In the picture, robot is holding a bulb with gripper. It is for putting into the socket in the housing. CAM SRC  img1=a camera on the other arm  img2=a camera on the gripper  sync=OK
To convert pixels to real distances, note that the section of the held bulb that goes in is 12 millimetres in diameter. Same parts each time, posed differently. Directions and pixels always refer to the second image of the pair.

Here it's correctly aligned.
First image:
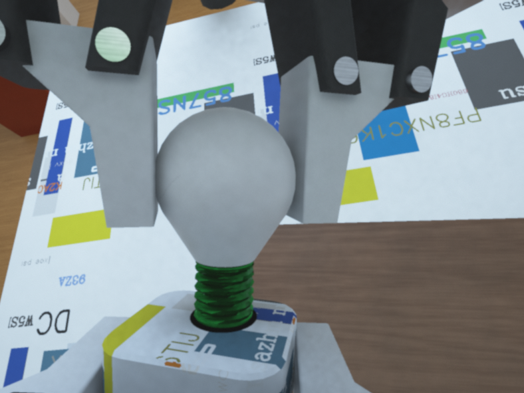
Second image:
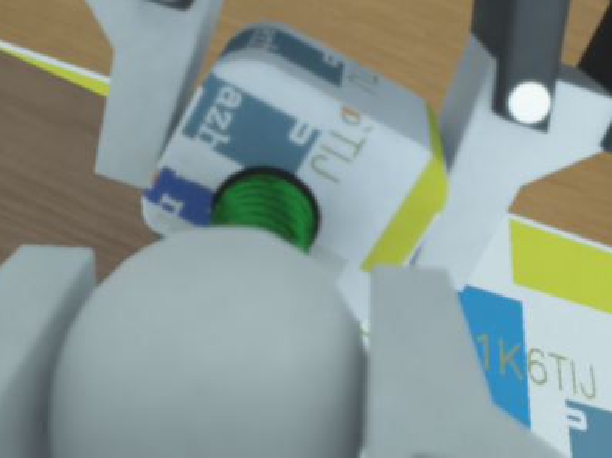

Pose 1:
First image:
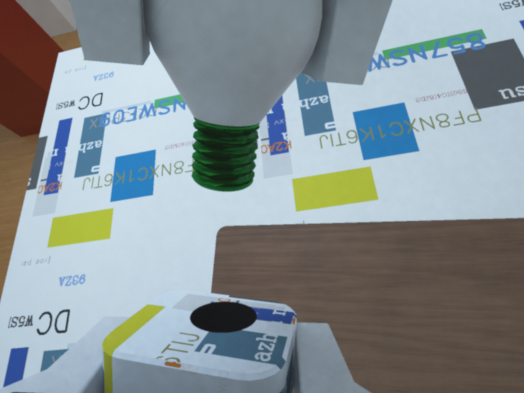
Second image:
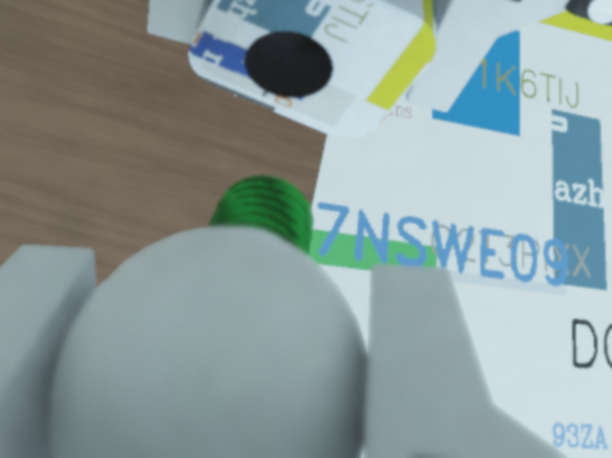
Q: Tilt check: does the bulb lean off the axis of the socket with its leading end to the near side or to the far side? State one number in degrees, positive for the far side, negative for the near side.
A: 21

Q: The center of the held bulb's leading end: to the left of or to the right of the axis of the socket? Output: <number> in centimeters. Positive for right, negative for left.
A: 0.06

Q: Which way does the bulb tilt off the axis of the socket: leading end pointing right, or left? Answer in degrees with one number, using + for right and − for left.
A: 3
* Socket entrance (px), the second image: [288, 65]
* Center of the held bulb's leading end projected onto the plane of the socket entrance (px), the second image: [293, 64]
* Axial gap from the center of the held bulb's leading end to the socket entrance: 2.77 cm

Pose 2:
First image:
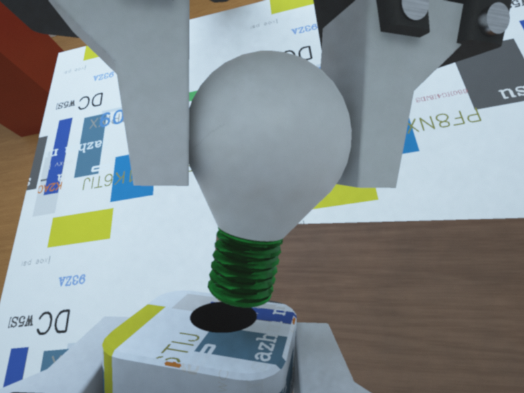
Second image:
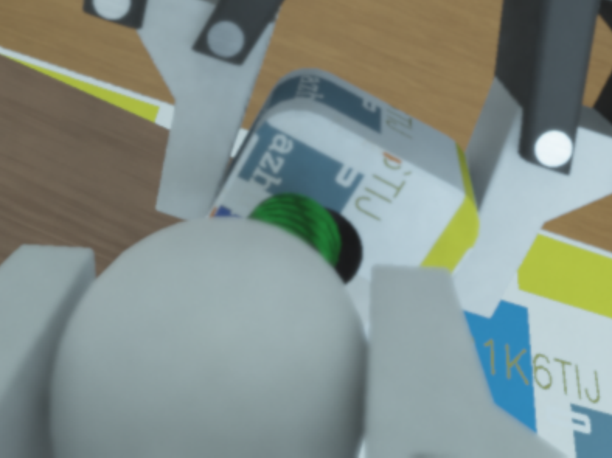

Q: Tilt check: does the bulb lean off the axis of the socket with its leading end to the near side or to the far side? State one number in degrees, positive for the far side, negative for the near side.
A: 6

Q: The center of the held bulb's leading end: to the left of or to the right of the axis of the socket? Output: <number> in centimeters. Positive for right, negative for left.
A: -0.28

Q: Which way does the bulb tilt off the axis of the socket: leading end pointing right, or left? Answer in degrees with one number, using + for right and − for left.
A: 8
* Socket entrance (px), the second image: [312, 250]
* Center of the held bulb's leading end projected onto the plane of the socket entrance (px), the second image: [299, 203]
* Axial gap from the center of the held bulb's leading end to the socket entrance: 0.78 cm

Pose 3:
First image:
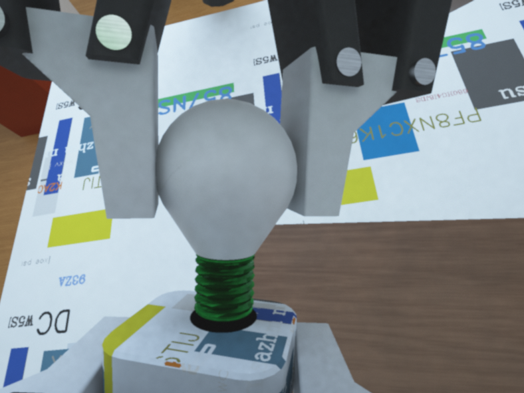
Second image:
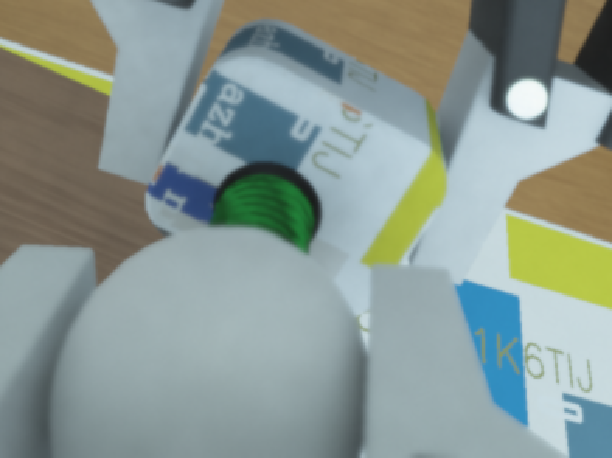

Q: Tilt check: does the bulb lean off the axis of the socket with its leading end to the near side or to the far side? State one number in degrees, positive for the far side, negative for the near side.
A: 0

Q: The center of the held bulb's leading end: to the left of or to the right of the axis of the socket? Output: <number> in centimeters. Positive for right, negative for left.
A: -0.01

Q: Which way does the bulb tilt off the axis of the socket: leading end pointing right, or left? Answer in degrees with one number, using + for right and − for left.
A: 0
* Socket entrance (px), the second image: [267, 211]
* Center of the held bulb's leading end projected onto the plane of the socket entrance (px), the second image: [267, 209]
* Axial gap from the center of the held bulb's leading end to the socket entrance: 0.16 cm

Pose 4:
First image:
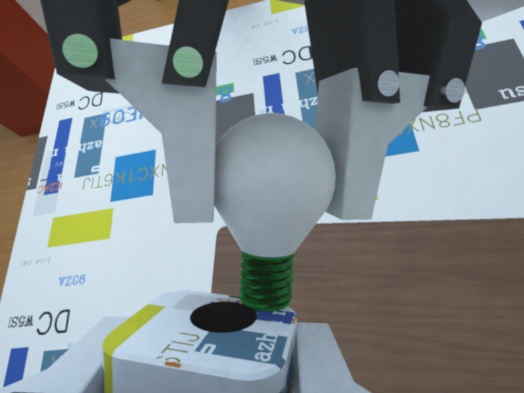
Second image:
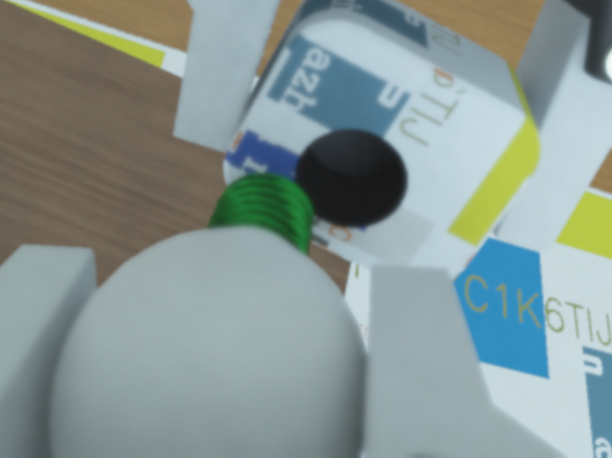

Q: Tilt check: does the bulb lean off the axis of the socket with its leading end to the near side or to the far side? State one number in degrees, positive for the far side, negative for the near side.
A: 2

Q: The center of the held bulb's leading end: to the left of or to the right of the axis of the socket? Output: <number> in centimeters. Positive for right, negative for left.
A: -0.93

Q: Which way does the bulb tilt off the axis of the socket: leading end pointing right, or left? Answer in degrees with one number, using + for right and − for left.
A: 0
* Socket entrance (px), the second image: [351, 179]
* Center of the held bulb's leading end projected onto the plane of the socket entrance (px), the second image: [265, 211]
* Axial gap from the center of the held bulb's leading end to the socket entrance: 0.03 cm

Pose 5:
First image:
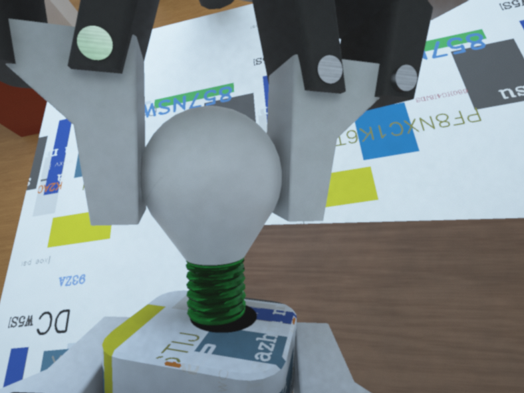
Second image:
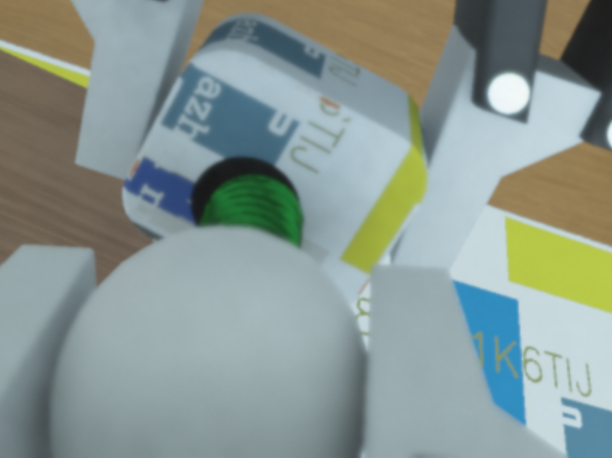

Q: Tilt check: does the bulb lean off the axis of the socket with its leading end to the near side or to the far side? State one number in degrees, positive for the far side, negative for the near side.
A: 1

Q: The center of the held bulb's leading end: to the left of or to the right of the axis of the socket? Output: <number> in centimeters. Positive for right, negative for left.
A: 0.15

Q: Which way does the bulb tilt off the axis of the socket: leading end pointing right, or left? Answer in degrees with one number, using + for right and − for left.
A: -2
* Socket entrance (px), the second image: [245, 207]
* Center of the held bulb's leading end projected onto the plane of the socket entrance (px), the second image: [255, 215]
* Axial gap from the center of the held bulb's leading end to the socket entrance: 0.04 cm
